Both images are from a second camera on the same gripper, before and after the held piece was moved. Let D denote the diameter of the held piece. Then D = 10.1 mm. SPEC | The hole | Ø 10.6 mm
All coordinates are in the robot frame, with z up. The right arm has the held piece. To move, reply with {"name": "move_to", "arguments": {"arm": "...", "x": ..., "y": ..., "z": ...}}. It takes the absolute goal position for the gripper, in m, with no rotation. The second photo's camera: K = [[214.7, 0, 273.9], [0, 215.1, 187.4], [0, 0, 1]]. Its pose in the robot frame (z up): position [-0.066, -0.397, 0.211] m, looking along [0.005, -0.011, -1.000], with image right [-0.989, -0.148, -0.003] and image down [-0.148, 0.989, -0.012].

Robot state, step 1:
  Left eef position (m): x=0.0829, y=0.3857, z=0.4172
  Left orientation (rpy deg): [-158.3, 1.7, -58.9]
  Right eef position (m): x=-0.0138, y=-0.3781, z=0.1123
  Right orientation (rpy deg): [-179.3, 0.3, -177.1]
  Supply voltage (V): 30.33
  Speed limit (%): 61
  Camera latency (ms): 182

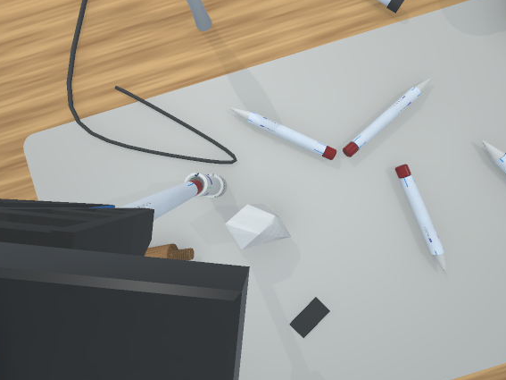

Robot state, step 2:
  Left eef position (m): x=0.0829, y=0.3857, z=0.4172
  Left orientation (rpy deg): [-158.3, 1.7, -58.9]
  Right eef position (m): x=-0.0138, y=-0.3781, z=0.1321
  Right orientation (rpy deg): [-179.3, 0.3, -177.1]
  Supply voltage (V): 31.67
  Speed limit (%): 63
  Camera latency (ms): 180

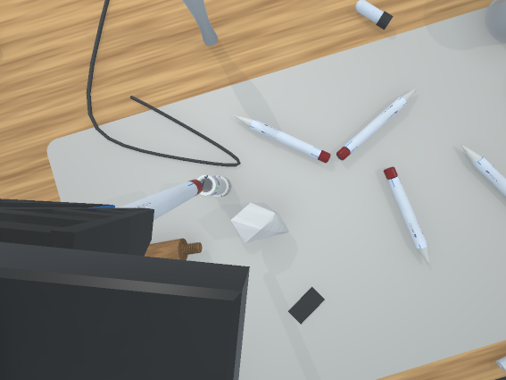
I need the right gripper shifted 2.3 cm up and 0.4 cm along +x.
{"name": "move_to", "arguments": {"arm": "right", "x": -0.0098, "y": -0.3781, "z": 0.1551}}
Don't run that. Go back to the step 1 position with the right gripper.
{"name": "move_to", "arguments": {"arm": "right", "x": -0.0138, "y": -0.3781, "z": 0.1123}}
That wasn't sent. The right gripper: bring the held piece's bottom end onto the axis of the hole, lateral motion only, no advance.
{"name": "move_to", "arguments": {"arm": "right", "x": -0.0130, "y": -0.3794, "z": 0.1321}}
